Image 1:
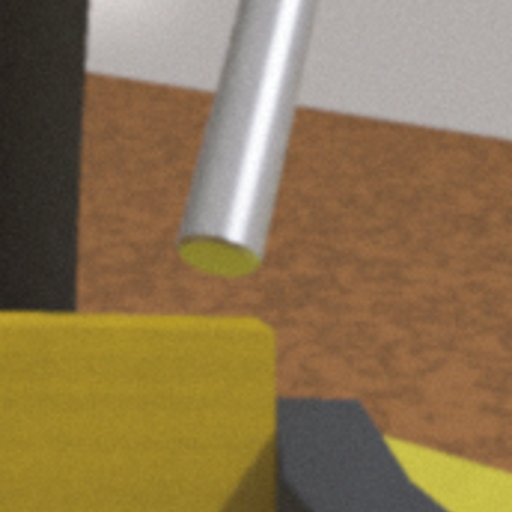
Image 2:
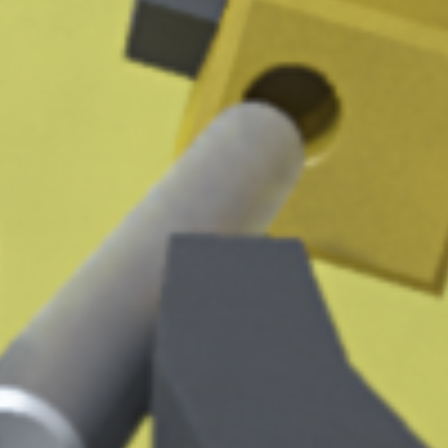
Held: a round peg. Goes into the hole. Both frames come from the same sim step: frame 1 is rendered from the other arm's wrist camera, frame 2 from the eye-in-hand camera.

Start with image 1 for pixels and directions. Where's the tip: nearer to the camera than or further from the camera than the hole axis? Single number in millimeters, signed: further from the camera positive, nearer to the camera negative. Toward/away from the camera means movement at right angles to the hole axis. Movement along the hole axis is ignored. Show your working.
Image 1: tip at (216, 259), hole at (183, 346)
Image 2: tip at (254, 152), hole at (291, 115)
Let g be the gap along the axis, d the offset away from image 1's camera, and s the offset to the right in image 1
s ≈ 3.5 mm
In image 1 it looks 9.9 mm out along the axis: 0.96 g - 0.29 d = 9.9
In image 2 it looks 3.1 mm out along the axis: 0.25 g + 0.9 d - 0.37 s = 3.1
Solving: g = 10.9 mm, d = 1.9 mm
So: 1.9
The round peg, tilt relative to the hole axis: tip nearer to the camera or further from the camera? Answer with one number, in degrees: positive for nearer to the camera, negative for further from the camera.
3
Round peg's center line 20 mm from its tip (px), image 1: (252, 113)
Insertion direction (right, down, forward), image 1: [-0.01, 0.90, -0.43]
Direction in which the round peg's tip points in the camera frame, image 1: [-0.21, 0.86, -0.47]
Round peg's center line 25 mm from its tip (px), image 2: (194, 230)
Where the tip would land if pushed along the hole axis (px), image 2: (253, 123)
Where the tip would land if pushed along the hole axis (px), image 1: (214, 352)
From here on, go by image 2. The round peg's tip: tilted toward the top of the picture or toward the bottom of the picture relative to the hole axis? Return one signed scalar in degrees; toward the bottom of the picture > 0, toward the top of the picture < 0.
0
